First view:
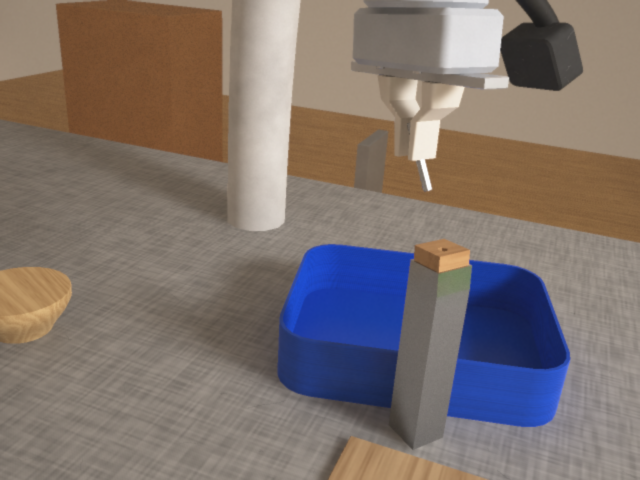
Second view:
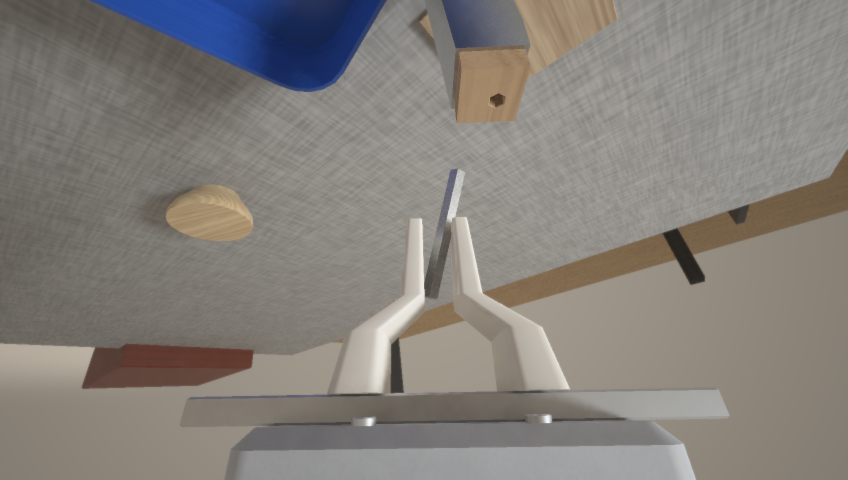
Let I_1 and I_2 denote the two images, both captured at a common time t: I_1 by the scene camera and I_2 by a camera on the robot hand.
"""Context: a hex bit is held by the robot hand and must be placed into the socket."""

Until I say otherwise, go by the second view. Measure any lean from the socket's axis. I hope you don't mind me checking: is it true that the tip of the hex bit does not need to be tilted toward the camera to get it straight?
Yes
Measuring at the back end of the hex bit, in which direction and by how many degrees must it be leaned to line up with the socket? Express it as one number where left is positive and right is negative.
-17°
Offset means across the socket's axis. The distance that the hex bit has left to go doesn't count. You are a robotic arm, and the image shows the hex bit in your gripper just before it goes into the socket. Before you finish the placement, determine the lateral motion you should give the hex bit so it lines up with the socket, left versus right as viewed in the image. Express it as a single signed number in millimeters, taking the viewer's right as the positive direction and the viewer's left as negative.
+16.7 mm
